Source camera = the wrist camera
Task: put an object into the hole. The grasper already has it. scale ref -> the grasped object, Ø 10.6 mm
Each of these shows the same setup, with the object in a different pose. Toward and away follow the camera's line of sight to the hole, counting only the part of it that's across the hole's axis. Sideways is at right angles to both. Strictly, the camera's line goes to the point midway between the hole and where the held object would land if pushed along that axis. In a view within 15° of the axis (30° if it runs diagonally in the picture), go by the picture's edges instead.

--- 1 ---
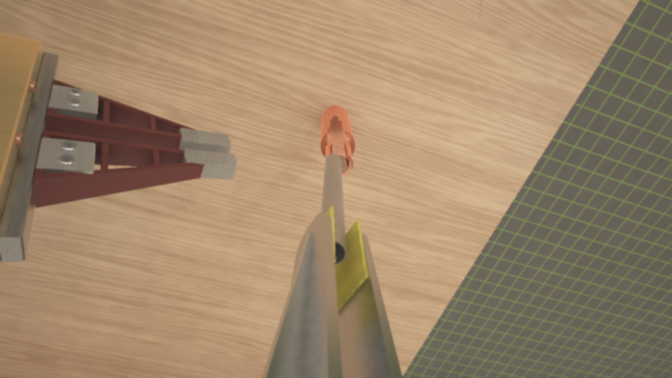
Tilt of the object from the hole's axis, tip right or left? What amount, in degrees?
Right, 1 deg
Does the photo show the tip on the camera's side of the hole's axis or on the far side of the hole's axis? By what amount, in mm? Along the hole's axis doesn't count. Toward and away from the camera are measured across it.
Camera's side, 5 mm
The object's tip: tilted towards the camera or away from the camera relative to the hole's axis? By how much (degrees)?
Away, 5 deg
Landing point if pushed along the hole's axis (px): (332, 158)

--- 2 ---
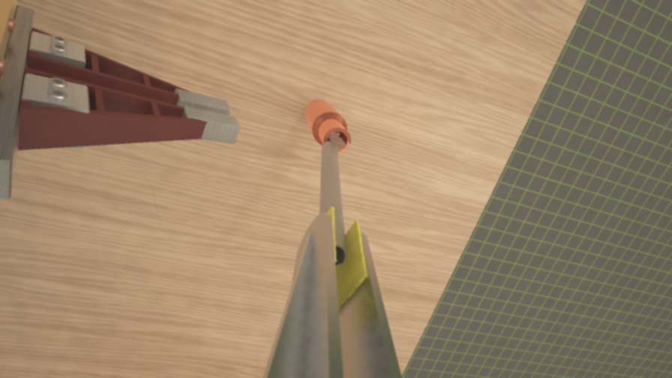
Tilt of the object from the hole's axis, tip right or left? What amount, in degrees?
Right, 9 deg
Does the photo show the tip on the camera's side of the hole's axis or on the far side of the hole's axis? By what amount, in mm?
0 mm
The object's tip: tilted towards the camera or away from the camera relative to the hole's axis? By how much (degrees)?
Towards, 1 deg
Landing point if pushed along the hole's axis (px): (328, 146)

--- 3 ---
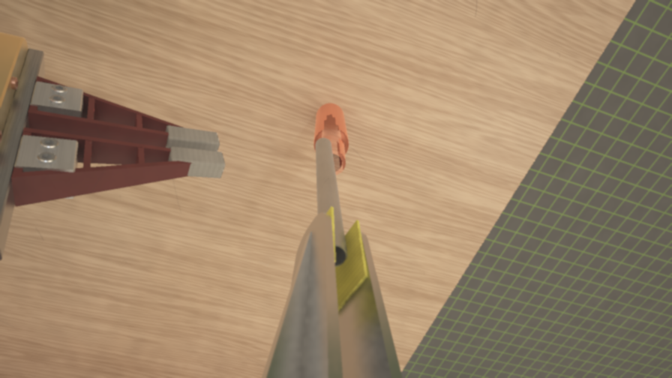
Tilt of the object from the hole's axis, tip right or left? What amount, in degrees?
Left, 2 deg
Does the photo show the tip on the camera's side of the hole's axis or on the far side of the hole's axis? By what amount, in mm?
Camera's side, 14 mm
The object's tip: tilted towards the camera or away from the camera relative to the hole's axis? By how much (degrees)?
Towards, 1 deg
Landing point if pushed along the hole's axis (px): (323, 143)

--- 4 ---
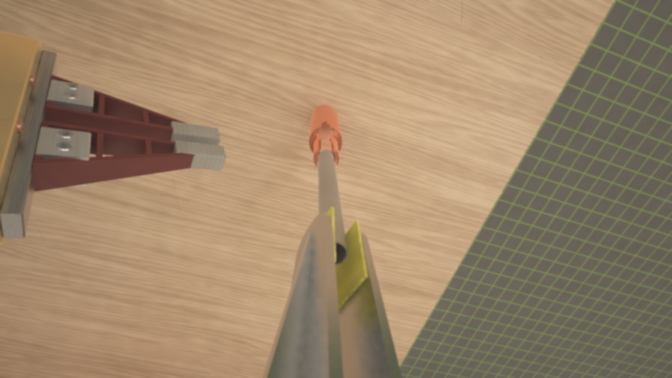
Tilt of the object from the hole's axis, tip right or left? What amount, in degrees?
Left, 1 deg
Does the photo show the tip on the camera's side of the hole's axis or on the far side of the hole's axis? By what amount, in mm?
Camera's side, 7 mm
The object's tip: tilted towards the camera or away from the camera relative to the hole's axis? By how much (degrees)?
Away, 2 deg
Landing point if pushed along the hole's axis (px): (325, 149)
